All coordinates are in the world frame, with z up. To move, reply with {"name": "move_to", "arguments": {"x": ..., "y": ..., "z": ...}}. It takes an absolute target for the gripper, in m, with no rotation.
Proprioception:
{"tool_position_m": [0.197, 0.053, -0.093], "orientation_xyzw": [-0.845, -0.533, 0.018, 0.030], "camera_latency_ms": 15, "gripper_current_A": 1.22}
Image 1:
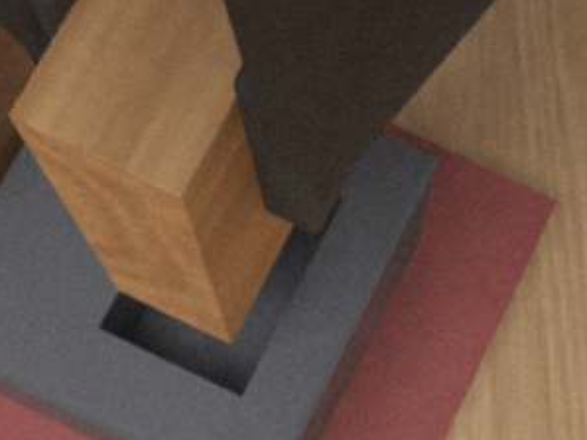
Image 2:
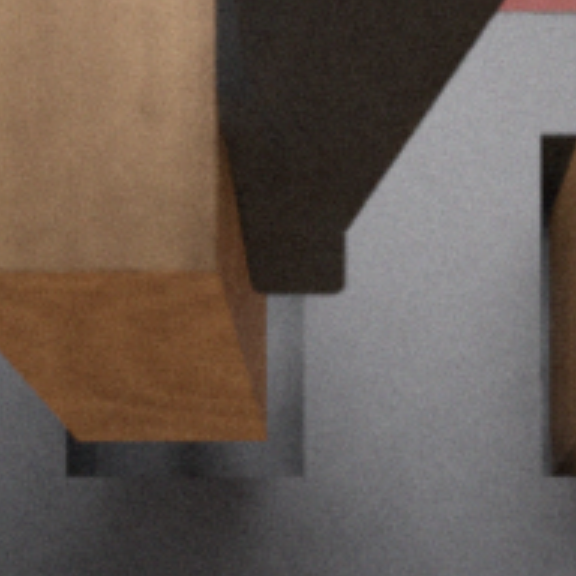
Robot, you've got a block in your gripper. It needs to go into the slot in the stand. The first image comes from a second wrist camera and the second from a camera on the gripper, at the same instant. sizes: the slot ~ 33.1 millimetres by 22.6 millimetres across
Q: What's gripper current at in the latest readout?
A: 1.22 A
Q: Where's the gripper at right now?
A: [0.197, 0.053, -0.093]
